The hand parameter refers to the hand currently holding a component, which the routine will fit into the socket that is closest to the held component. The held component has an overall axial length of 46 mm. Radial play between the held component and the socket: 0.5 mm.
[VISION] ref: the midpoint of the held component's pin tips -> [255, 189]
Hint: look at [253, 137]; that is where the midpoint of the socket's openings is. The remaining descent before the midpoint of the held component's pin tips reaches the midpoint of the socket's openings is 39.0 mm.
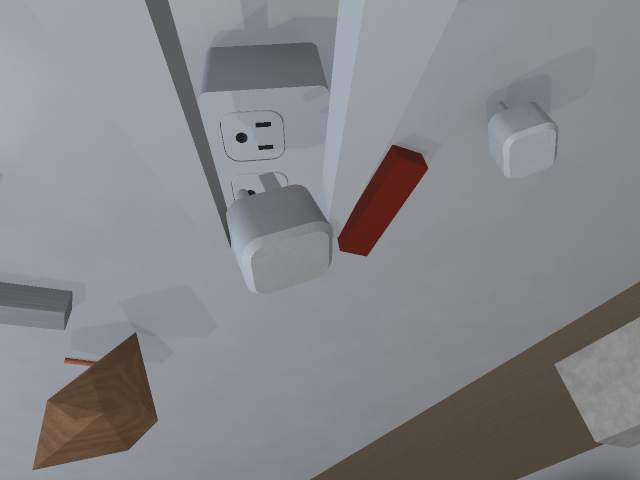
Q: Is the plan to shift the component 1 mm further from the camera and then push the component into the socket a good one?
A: Not yet. That move goes the wrong way. Tilt the component's back end 16 degrees to the left and 2 degrees further from the camera, pivoting on its tip. Shift the component 1 mm nearer to the camera. Then guide it straight in.
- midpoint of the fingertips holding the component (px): [276, 227]
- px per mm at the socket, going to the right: 2.1
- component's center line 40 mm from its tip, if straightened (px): [256, 259]
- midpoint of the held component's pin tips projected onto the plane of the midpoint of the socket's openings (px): [254, 138]
